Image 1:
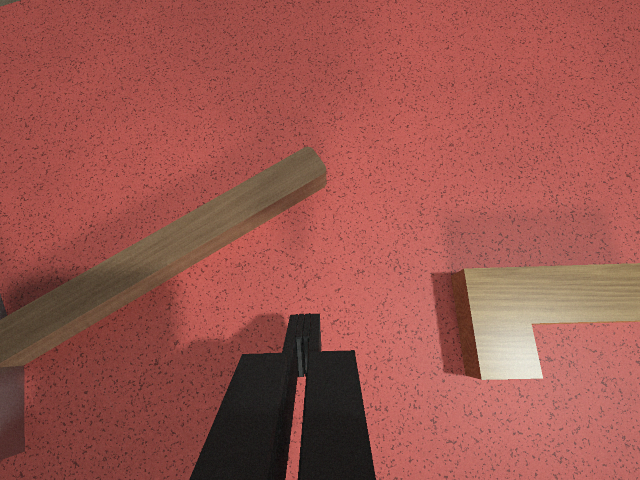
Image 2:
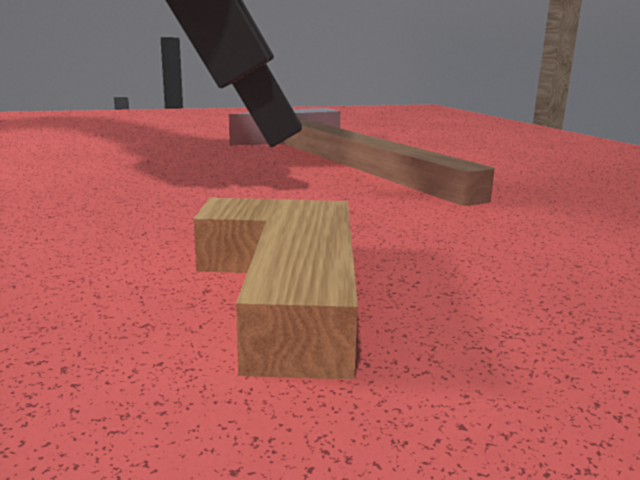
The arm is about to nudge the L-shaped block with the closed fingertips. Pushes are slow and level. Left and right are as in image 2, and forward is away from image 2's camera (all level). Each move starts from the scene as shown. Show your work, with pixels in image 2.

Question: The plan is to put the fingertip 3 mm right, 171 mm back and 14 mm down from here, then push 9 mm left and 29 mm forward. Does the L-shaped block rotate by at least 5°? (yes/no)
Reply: Center of mass: (289, 260)
Path: (254, 365) to (227, 299)
Looking along the push, its line passes 23 mm left of the center of mass.
Pushing on the left turns it clockwise.
Answer: yes

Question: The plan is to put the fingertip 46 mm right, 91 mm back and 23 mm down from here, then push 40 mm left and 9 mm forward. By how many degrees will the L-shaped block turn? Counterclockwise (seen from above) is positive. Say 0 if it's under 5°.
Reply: Center of mass: (289, 260)
Path: (417, 258) to (291, 246)
Looking along the push, its line passes 24 mm right of the center of mass.
Pushing on the right turns it counterclockwise.
Answer: 39

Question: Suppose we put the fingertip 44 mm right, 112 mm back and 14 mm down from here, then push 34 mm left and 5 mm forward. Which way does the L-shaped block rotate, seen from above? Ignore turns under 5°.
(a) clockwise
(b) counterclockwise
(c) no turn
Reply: Center of mass: (289, 260)
Path: (422, 254) to (301, 246)
Looking along the push, its line passes 1 mm right of the center of mass.
That leaves almost no lever to turn it.
Answer: c
